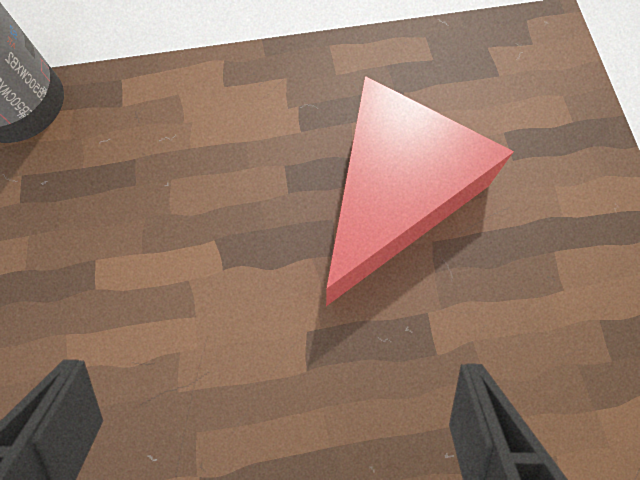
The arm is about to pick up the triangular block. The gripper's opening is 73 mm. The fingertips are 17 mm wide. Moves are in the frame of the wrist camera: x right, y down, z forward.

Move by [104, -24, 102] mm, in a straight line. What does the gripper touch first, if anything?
Nothing

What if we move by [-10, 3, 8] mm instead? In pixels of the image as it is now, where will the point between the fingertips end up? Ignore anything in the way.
[229, 395]
